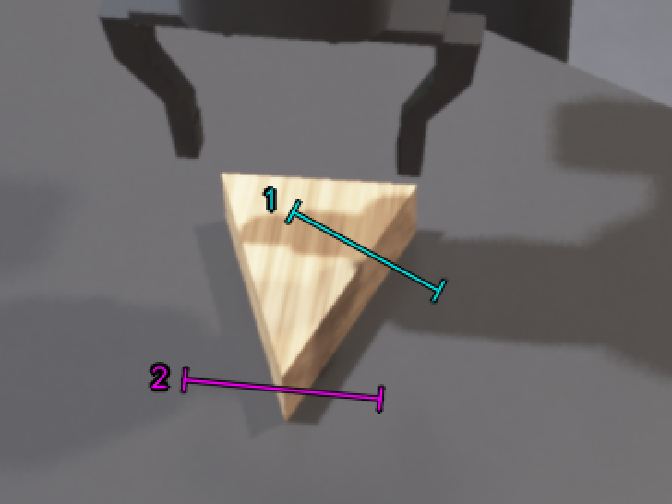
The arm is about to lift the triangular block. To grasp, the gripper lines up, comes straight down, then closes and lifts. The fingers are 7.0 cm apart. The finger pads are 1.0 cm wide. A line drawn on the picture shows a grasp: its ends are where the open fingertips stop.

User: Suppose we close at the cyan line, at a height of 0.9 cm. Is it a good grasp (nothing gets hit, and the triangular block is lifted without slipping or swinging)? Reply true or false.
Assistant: false
